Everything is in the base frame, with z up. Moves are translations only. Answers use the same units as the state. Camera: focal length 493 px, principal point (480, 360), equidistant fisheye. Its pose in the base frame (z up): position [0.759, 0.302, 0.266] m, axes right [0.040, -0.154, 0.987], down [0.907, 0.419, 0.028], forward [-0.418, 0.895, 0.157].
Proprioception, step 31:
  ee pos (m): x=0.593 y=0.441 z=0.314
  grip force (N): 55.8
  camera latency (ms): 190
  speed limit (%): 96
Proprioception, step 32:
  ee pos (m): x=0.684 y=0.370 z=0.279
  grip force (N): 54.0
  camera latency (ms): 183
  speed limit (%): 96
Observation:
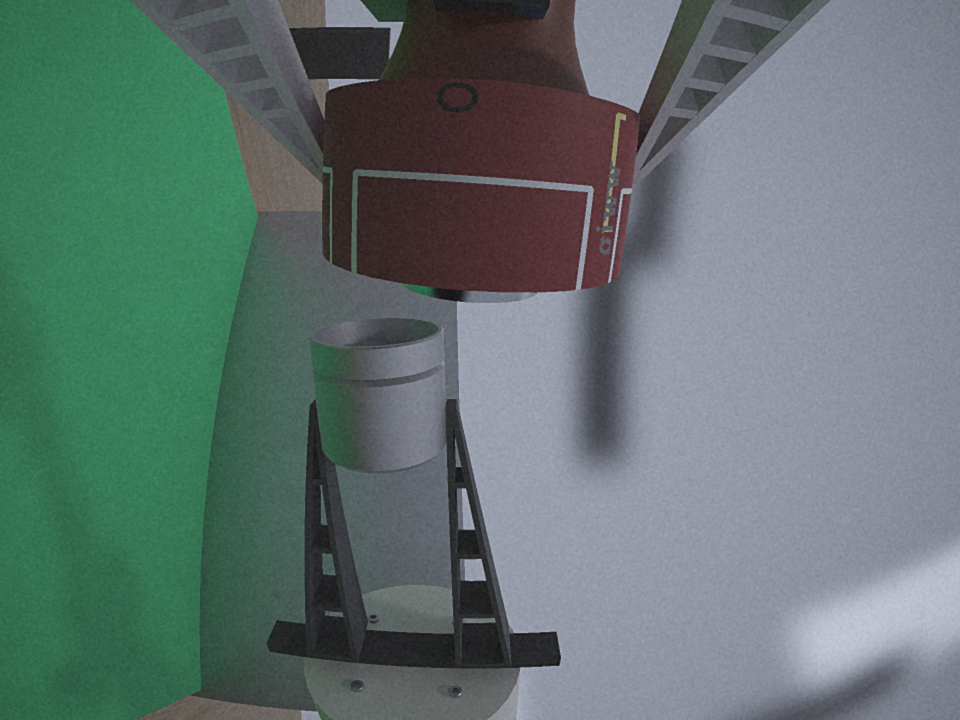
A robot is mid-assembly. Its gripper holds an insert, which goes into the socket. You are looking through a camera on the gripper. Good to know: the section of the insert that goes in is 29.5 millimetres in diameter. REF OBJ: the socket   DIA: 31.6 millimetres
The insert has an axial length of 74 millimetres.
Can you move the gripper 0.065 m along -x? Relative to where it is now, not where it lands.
x=-0.065 y=0.000 z=0.000
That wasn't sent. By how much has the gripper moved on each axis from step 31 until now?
x=0.091 y=-0.071 z=-0.035
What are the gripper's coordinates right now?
x=0.684 y=0.370 z=0.279
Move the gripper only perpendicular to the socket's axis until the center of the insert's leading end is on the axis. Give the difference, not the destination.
x=-0.015 y=0.020 z=-0.021
